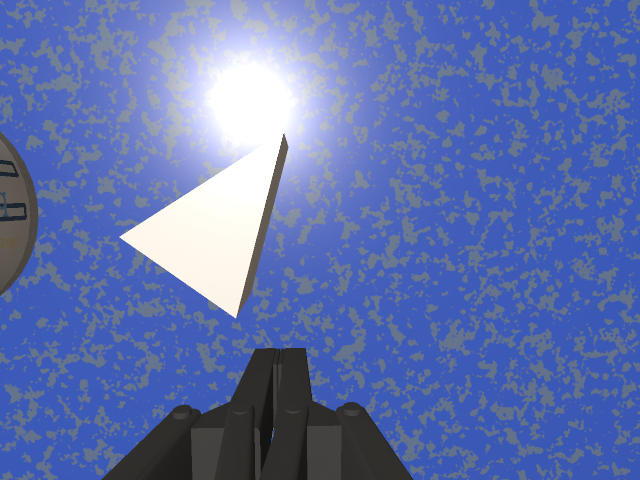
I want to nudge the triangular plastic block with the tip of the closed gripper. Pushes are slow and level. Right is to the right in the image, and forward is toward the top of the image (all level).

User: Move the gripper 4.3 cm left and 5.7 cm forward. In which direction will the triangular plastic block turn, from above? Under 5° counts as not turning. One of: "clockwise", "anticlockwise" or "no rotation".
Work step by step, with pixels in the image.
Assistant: The push goes from (280, 377) to (162, 229).
In the image, it goes mostly up.
The center of mass is at (224, 226). Projected to the push's height, it's at (228, 225).
The push's line passes left of the center of mass.
Pushing up, left of the center of mass, turns it clockwise.
Answer: clockwise
